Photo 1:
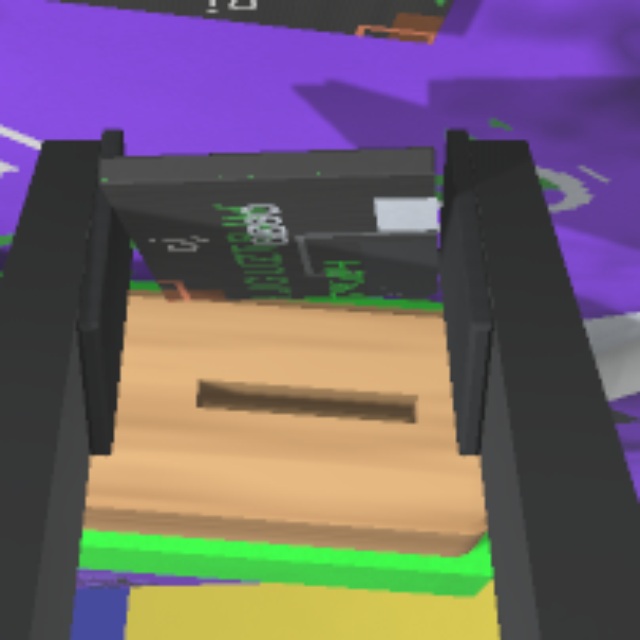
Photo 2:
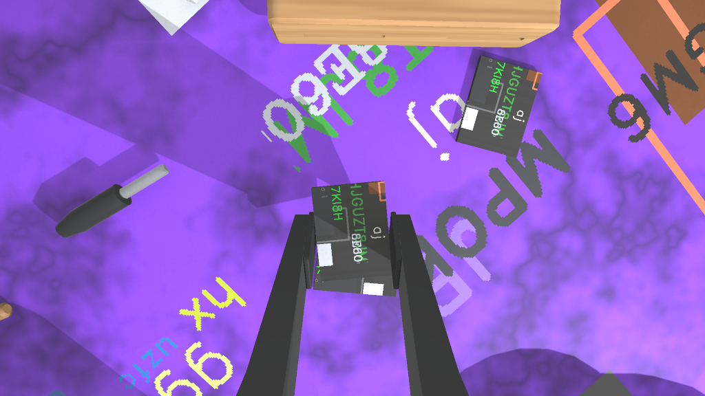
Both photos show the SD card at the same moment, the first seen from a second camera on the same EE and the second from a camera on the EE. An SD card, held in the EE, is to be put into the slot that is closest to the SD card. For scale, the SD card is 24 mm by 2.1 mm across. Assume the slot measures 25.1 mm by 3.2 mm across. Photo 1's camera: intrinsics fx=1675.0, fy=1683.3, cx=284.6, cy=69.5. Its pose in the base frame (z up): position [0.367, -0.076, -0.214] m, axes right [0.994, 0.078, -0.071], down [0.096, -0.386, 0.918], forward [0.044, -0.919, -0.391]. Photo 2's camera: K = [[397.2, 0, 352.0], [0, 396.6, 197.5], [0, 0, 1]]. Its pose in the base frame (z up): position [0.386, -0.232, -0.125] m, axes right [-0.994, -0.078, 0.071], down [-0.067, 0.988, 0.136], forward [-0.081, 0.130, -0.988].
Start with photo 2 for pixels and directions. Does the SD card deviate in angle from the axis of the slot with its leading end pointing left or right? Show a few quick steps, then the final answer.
Leading end at [347, 184]
30 mm back along its center line: [356, 271]
If it were straight, that would be at [347, 272]
The difference has a component of 8.1 px right
At about 2.96 px/mm, that's 8.1 / 2.96 = 2.7 mm
Its back end leans asin(2.7 / 30) = 5° that way, so its leading end points left
=> left
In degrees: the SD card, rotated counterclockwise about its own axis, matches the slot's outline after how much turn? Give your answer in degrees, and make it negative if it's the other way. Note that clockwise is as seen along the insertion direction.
-4
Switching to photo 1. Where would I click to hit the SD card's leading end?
[302, 287]
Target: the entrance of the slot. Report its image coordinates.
[306, 401]
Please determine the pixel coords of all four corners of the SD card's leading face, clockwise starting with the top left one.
[169, 279], [438, 272], [439, 295], [168, 302]
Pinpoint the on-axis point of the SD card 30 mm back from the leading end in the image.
[268, 174]
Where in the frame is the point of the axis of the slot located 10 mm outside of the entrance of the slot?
[307, 381]
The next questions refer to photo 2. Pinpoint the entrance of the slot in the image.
[344, 36]
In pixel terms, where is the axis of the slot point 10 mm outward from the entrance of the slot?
[344, 69]
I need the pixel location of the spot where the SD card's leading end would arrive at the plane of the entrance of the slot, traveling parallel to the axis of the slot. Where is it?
[347, 36]
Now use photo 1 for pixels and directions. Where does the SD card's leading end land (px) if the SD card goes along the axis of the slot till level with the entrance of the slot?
[299, 399]
